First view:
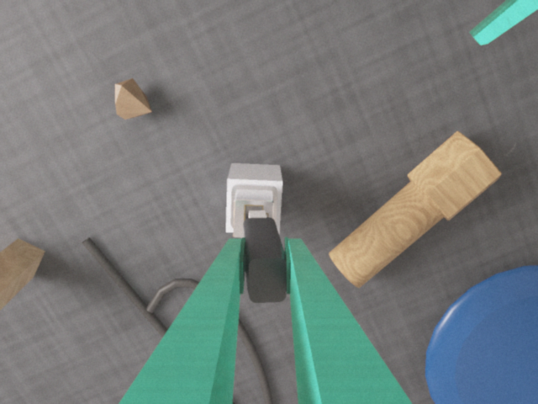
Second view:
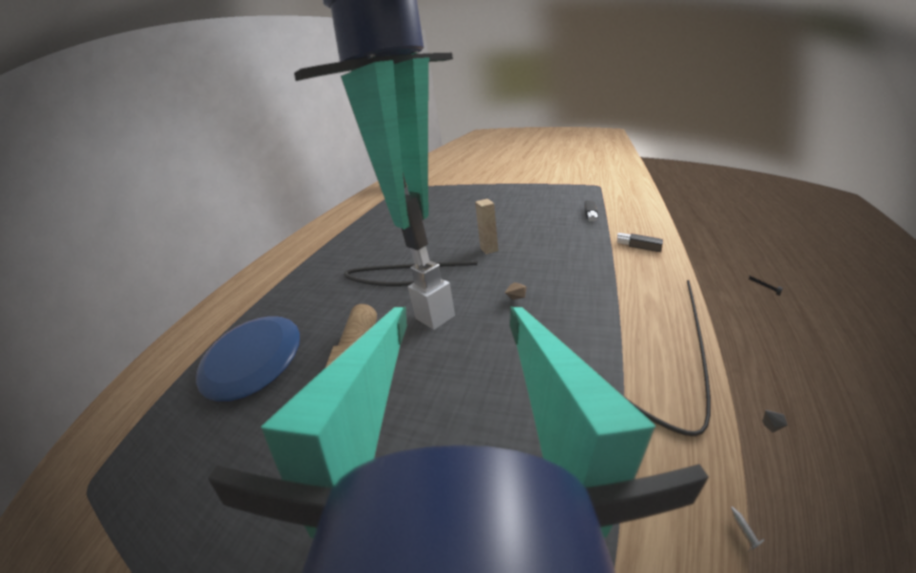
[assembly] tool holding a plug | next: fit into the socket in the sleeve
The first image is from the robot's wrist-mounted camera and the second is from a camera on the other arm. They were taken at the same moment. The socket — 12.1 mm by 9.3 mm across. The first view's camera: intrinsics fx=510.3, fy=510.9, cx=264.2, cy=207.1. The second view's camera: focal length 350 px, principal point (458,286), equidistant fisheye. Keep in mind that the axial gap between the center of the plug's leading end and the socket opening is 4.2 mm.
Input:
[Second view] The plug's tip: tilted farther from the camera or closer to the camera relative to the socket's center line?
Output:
Farther
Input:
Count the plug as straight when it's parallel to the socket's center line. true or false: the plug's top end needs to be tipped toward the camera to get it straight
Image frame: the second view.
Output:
false
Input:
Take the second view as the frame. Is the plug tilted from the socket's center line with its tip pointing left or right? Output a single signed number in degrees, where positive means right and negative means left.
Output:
3
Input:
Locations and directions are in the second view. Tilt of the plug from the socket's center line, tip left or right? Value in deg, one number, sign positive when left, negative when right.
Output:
-3
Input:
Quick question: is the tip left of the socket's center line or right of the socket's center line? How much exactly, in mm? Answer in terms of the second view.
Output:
Left, 1.5 mm
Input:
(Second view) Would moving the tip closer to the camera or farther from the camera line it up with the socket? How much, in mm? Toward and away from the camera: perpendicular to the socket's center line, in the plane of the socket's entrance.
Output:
Farther, 0.5 mm
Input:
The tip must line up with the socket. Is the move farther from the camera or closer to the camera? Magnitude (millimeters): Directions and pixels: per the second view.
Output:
Farther, 0.5 mm
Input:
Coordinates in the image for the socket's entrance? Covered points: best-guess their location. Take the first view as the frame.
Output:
(253,219)
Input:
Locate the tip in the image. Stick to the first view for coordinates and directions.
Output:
(256,224)
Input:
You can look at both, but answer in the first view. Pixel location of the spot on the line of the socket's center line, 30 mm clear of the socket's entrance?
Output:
(252,245)
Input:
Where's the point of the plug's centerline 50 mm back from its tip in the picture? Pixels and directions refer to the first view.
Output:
(266,274)
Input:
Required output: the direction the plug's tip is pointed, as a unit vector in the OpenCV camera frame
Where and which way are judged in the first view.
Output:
[-0.08, -0.29, 0.95]
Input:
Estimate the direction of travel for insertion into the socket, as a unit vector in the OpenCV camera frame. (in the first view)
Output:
[-0.01, -0.29, 0.96]
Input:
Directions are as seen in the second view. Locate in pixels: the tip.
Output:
(421,261)
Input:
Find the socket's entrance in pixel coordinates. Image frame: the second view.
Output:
(424,265)
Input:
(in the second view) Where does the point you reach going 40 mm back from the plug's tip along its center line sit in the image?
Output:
(409,216)
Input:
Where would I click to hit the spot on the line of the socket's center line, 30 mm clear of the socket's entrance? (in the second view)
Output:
(417,231)
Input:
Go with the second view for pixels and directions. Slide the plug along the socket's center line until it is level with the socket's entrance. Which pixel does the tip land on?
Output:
(422,266)
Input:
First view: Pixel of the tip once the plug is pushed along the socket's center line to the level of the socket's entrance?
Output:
(256,220)
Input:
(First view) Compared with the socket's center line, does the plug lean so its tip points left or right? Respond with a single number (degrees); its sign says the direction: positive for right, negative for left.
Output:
-4
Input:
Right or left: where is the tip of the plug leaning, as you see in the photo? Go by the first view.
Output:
left
